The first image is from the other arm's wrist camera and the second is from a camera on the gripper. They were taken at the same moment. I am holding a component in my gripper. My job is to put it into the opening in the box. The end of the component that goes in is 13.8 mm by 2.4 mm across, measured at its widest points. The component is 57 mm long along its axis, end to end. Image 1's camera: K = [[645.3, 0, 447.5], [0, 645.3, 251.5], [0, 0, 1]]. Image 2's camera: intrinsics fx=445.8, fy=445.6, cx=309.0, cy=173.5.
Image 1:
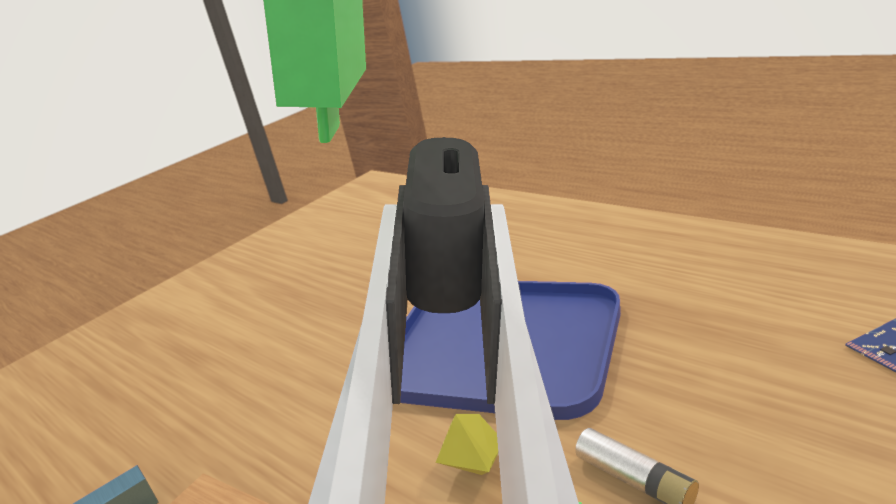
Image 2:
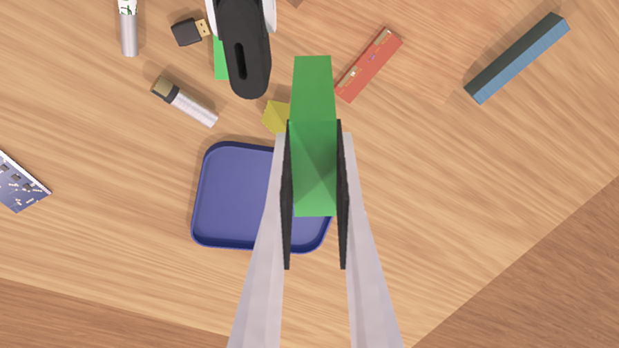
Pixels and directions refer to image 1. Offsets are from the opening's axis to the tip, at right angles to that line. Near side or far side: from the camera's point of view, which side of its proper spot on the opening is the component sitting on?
Far side
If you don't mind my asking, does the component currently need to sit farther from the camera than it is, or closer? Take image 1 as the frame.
closer
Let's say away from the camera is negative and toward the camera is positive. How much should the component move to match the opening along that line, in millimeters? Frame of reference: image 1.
+13.1 mm
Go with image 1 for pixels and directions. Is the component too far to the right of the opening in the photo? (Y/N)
N
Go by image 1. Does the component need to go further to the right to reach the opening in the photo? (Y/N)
Y
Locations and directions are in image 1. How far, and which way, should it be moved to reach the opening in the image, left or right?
25.8 mm right
